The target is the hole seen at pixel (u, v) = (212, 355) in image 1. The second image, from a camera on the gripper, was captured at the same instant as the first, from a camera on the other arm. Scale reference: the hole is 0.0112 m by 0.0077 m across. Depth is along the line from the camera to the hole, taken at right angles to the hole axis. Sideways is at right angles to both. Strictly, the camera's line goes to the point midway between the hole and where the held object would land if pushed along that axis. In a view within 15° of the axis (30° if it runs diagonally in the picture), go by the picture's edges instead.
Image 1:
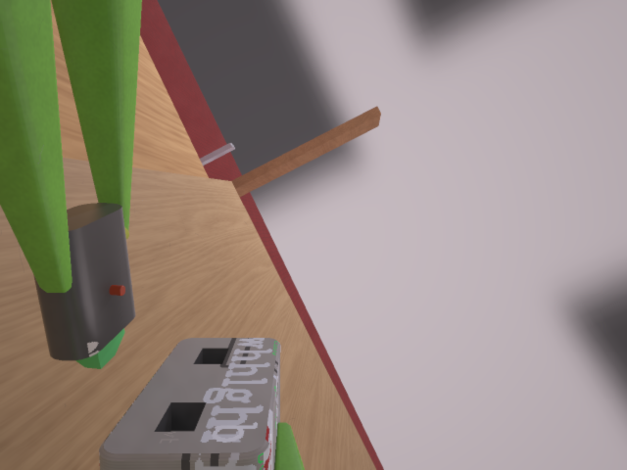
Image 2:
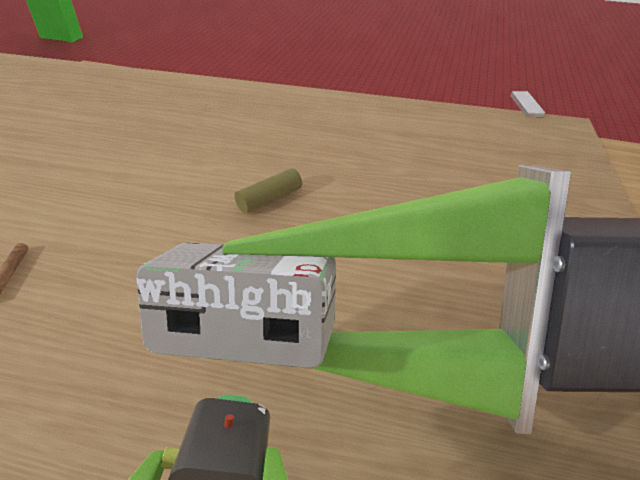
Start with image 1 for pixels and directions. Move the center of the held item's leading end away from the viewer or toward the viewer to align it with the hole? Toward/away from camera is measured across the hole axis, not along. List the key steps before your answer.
Image 1: tip at (100, 361), hole at (212, 355)
Image 2: tip at (235, 400), hole at (183, 321)
Let g be the gap along the axis, d the offset away from image 1's camera, and s the offset to the right in image 1
s ≈ -26.5 mm
In image 1 it looks 0.7 mm out along the axis: 0.93 g + 0.37 d + 0.04 s = 0.7
In image 2 it looks 5.1 mm out along the axis: 0.58 g + 0.73 d - 0.36 s = 5.1
Solving: g = 6.3 mm, d = -11.1 mm
Answer: away
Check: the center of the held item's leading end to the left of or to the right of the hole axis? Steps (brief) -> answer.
Tip at (100, 361), hole at (212, 355)
Gap along the axis ≈ 6.4 mm
Pushed straight in, it lands at (101, 387)
Its miss has a component of 110.7 px to the left
Scale that way ≈ 4.18 px/mm
Offset = 110.7 / 4.18 = 26.5 mm
Answer: left
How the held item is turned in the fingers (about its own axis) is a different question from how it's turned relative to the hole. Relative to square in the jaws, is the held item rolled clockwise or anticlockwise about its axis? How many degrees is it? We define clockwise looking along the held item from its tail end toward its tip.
clockwise, 9°
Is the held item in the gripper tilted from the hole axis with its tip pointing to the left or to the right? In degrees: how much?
right, 4°
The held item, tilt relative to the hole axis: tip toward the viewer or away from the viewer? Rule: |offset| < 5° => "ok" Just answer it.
away
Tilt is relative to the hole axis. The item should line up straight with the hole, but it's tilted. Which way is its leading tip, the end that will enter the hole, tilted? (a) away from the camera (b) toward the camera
a
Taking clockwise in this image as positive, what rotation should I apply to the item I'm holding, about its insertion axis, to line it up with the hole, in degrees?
-9°
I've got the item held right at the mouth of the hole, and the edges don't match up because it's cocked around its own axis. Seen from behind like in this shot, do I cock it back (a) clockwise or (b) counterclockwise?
b
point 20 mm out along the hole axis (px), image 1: (211, 285)
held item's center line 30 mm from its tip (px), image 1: (81, 238)
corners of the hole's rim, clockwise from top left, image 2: (165, 309), (199, 311), (200, 334), (167, 331)
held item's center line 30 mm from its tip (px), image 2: (218, 474)
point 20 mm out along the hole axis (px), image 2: (150, 352)
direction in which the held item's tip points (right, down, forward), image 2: [-0.05, -0.25, 0.97]
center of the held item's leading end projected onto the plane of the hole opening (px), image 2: (242, 389)
